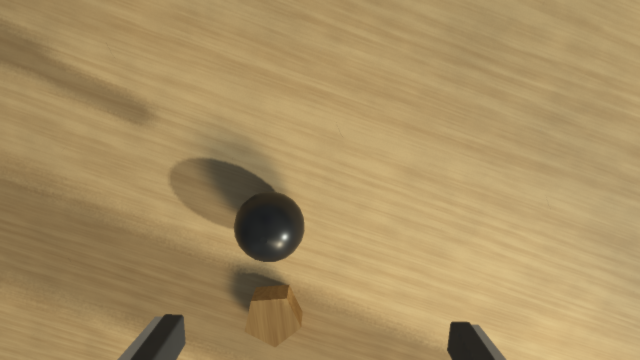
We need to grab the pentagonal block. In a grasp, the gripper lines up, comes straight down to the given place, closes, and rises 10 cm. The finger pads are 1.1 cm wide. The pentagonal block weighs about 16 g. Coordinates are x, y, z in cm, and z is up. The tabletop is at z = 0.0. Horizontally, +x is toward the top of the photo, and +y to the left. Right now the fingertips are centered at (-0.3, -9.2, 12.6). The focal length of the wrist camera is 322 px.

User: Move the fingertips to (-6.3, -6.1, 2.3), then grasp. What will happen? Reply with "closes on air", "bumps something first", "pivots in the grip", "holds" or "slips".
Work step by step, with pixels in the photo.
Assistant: Open fingertips: (207, 308) and (348, 311)
Their height above the table: 2.3 cm
Way in: clear.
Between the pads: nothing. They close 0.3 cm short of it.
Answer: closes on air
